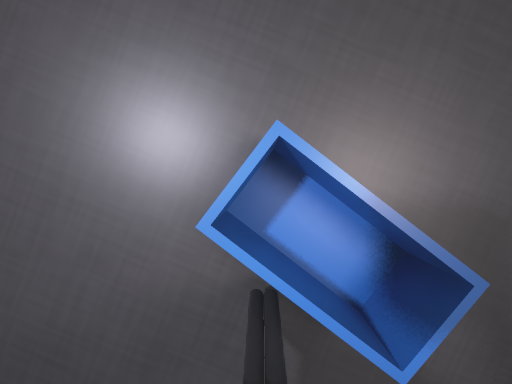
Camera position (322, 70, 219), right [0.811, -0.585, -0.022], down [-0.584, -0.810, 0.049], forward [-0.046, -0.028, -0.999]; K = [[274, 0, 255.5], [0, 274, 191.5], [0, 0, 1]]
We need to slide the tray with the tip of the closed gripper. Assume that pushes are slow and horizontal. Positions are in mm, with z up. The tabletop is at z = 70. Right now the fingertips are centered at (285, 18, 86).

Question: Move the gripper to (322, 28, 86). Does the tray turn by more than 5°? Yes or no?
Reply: No

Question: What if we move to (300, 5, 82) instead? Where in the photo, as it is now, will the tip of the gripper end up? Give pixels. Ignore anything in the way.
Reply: (302, 306)

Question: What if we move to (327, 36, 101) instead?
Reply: (318, 233)
